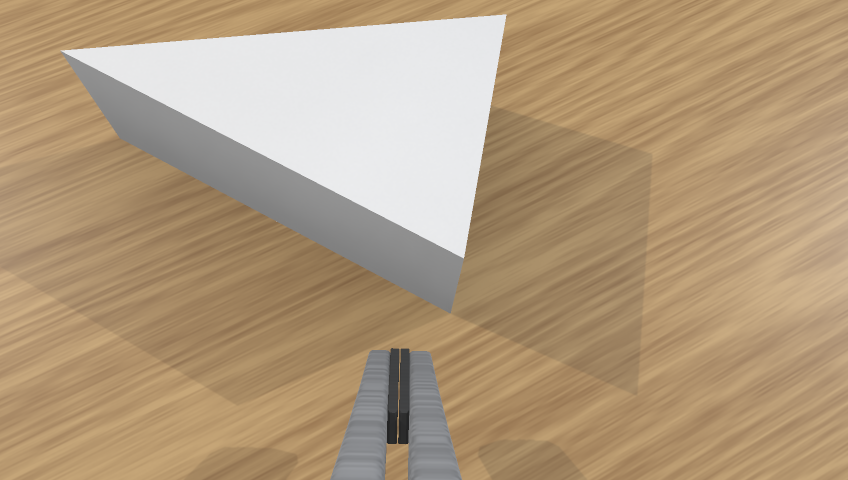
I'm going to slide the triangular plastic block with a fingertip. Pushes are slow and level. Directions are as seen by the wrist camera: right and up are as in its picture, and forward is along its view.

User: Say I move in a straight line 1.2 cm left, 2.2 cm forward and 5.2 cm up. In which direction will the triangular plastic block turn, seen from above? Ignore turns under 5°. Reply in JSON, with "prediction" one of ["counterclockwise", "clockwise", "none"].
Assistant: {"prediction": "counterclockwise"}

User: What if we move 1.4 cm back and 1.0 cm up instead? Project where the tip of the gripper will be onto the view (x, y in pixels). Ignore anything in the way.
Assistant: (397, 322)
